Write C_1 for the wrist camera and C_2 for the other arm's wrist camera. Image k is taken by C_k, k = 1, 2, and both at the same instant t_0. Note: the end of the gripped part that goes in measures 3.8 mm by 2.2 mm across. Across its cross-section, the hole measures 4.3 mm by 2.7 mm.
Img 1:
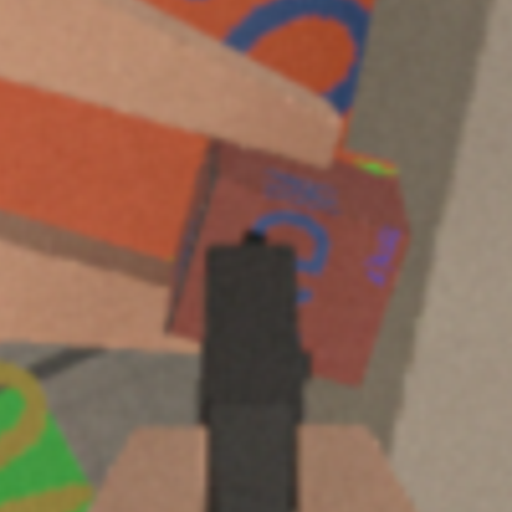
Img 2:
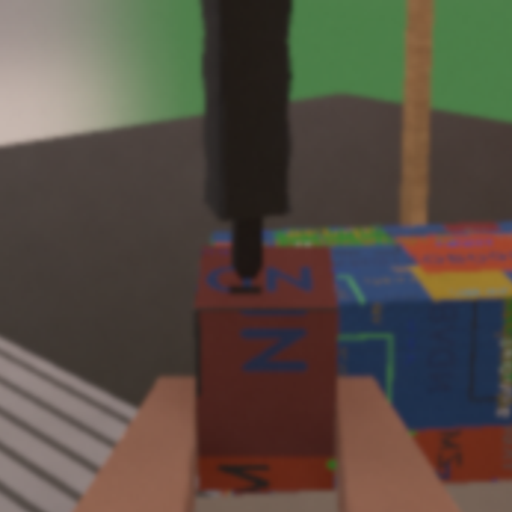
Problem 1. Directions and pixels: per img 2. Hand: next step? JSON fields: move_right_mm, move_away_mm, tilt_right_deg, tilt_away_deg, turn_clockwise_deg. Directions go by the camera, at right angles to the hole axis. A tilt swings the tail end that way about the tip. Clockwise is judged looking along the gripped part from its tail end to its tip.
{"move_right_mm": -0.1, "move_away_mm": 0.1, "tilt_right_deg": 0, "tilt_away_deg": 0, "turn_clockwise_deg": 17}

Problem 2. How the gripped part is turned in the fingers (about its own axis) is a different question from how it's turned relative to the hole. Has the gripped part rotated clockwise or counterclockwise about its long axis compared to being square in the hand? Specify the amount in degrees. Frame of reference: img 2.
Unclear from this view: probably between 7 deg clockwise and 27 deg counterclockwise. A closer look or another angle would help.
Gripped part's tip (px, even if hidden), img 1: [250, 256]
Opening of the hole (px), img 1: [251, 250]
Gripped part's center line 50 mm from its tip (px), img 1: [251, 450]
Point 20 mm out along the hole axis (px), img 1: [251, 315]
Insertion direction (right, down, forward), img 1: [-0.03, -0.28, 0.96]
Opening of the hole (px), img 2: [246, 289]
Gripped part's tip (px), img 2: [247, 278]
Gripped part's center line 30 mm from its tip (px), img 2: [245, 51]
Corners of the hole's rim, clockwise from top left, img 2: [230, 285], [262, 285], [262, 293], [229, 293]
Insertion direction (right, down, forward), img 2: [0.00, 0.94, 0.35]
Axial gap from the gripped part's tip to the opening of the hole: 2 mm
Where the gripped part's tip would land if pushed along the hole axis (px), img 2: [247, 289]
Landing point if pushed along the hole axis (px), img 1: [250, 251]
